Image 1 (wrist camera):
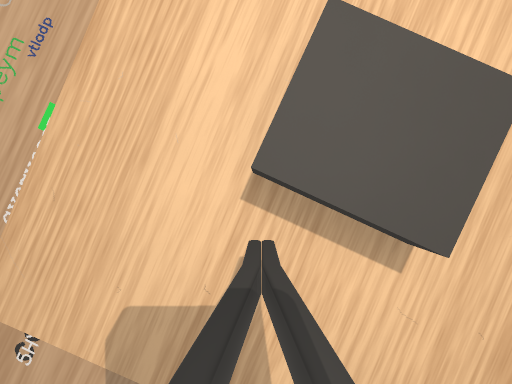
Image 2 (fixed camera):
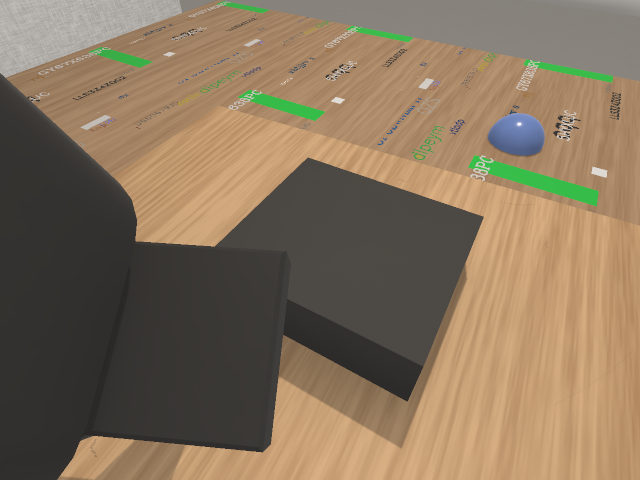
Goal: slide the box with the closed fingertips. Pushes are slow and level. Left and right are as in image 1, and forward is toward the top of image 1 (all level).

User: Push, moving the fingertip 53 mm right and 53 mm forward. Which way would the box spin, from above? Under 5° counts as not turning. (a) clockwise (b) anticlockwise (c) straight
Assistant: c

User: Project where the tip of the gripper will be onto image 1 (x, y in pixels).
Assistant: [364, 150]
